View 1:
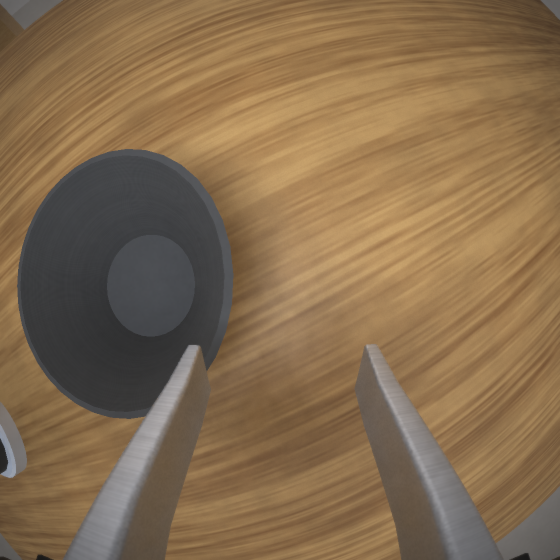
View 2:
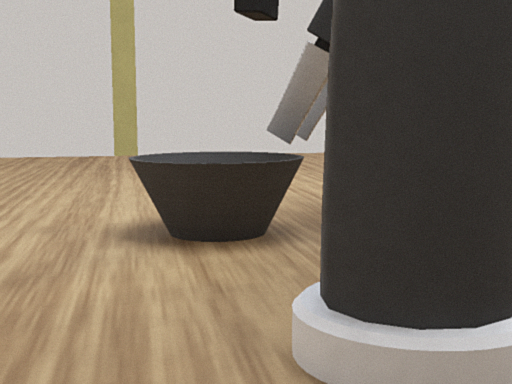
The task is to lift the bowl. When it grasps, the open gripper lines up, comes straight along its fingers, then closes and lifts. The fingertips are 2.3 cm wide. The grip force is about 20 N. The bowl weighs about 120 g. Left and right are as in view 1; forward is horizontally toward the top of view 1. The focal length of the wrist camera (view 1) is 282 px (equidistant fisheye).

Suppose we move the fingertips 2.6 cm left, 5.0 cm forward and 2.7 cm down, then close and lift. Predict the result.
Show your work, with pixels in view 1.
Open fingertips: [167, 242] and [283, 239]
Their height above the table: 4.1 cm
Way in: clear.
The fingers overlap it by 2.3 cm from their tips.
Width at the pads: 1.5 cm
Once gripped, the pads press on it about 20° from head-on.
Weight: about 120 g
Center of mass: [130, 284]
That's more twist than the pads can resist.
Answer: It swings in the fingers, since they grip too far from its center of mass.
